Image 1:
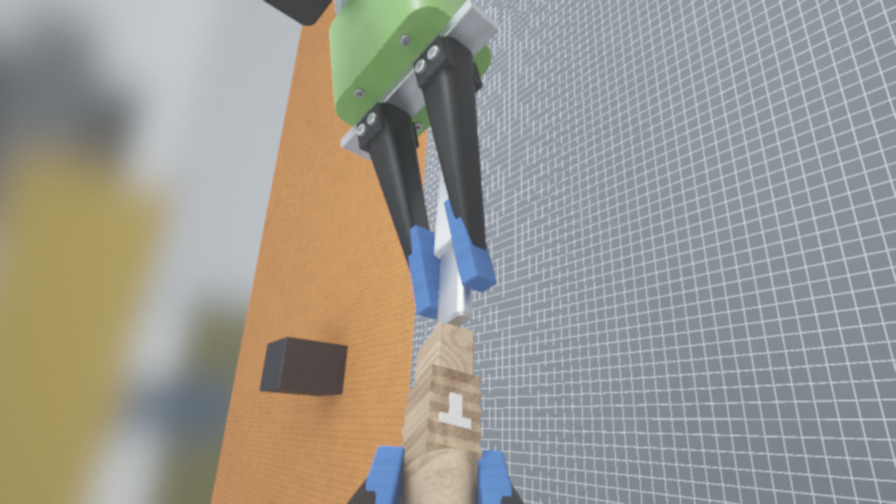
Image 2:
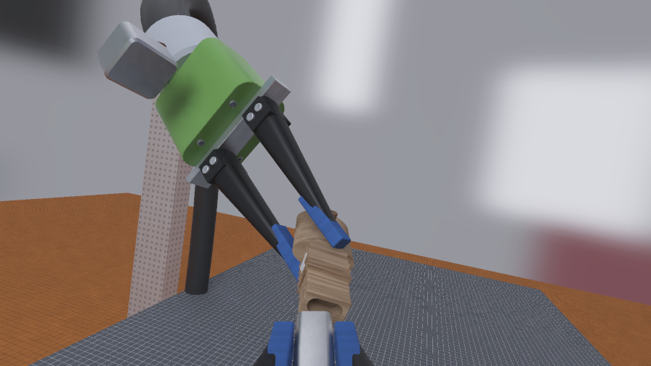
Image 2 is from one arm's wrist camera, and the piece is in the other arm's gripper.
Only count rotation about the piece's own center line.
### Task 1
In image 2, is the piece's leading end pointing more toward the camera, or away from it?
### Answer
Toward
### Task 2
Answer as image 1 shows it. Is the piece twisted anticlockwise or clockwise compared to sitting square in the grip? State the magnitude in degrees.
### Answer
Clockwise, 22 degrees
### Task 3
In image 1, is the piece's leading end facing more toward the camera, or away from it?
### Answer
Away
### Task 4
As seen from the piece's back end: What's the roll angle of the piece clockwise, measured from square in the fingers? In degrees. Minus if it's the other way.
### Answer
22
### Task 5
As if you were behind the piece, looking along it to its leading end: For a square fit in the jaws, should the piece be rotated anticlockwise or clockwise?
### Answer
Anticlockwise
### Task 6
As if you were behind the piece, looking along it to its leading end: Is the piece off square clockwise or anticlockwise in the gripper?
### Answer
Clockwise
